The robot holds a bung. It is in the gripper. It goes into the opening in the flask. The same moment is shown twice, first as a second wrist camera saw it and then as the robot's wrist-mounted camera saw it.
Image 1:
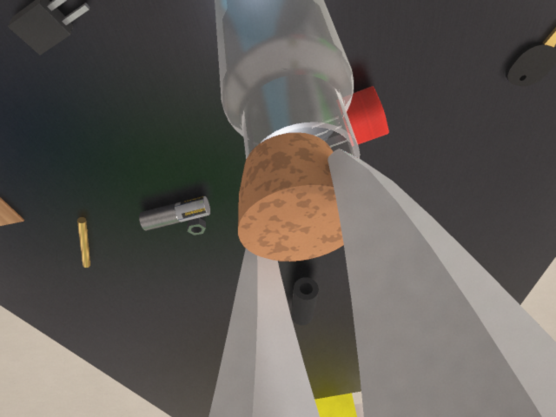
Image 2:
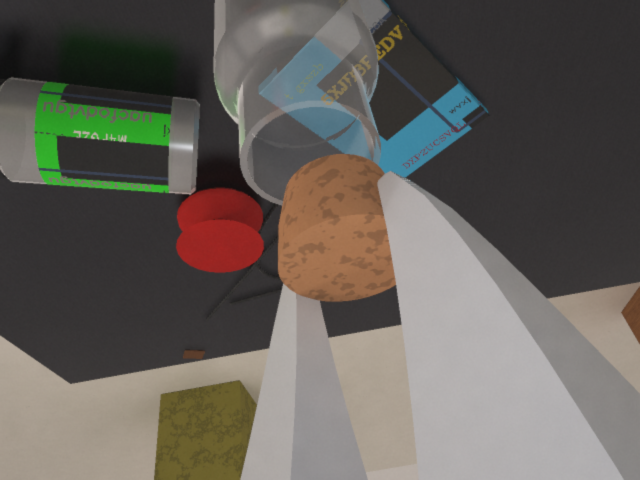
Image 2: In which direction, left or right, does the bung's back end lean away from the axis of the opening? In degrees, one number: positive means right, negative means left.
0
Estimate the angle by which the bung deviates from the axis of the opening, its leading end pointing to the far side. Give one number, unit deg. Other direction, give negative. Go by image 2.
0
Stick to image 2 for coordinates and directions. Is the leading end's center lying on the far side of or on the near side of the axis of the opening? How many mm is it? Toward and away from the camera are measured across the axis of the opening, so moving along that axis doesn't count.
far side, 7.3 mm
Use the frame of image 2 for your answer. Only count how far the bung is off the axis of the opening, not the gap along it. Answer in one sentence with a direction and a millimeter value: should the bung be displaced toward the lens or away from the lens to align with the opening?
It should be displaced 7.3 mm toward the lens.
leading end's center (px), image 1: (289, 166)
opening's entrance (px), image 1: (304, 166)
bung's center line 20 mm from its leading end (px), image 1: (300, 221)
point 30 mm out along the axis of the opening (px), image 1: (321, 245)
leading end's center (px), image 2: (336, 193)
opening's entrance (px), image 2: (311, 160)
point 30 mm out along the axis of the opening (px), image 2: (327, 255)
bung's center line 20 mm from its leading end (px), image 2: (348, 255)
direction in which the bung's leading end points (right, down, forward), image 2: [-0.12, -0.78, 0.62]
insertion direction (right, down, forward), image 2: [-0.12, -0.78, 0.62]
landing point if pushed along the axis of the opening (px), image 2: (333, 177)
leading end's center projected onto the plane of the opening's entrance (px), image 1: (286, 152)
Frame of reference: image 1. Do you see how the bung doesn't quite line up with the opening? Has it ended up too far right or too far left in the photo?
It's ended up too far left.
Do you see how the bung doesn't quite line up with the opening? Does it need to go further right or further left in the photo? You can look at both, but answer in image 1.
It needs to go further right.
